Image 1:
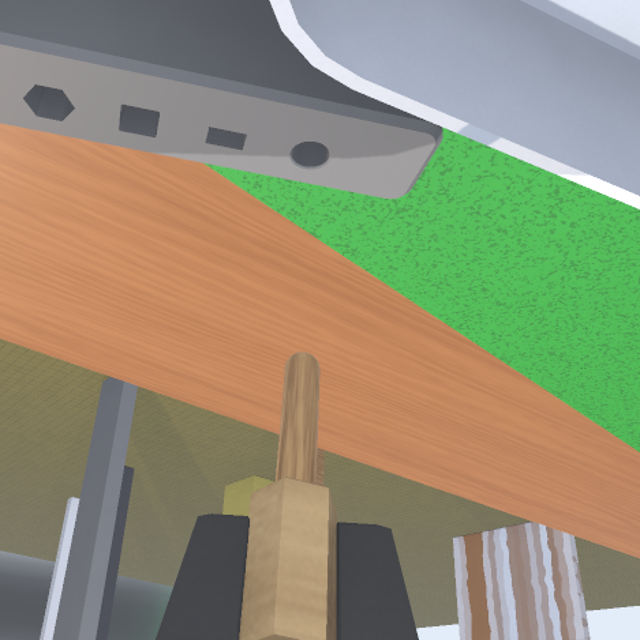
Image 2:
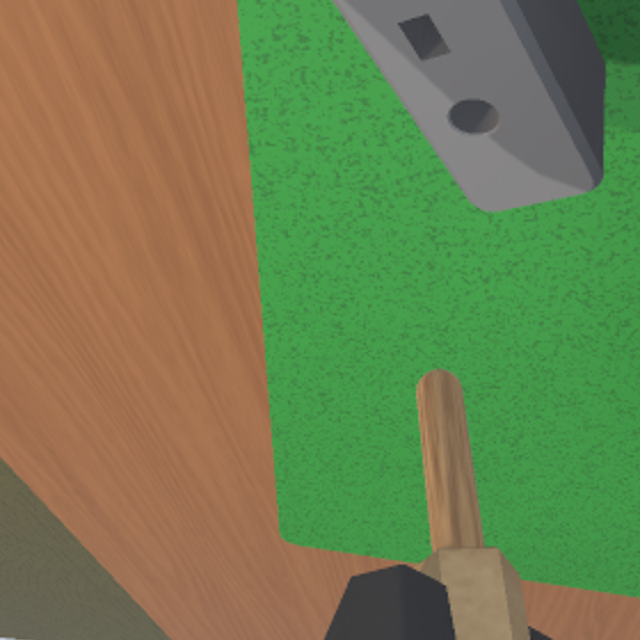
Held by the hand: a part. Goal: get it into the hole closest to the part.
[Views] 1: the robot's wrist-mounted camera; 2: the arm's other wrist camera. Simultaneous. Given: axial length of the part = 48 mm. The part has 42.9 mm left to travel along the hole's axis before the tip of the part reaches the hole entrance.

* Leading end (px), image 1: (303, 356)
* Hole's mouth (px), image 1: (310, 155)
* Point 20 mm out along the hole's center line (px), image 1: (307, 239)
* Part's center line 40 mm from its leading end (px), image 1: (289, 593)
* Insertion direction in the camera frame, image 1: [0.07, -0.84, 0.54]
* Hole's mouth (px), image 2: (474, 118)
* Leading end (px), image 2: (437, 374)
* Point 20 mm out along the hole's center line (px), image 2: (461, 225)
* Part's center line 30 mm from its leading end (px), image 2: (464, 599)
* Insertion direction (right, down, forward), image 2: [0.13, -0.82, 0.56]
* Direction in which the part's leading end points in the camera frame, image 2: [-0.07, -0.70, 0.71]
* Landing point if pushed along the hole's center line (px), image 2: (468, 121)
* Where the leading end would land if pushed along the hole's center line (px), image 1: (310, 159)

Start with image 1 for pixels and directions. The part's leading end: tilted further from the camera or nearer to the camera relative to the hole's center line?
Further

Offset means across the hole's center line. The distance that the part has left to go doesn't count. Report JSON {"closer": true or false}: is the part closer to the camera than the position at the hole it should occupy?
{"closer": false}

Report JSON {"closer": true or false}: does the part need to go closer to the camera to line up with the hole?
{"closer": true}
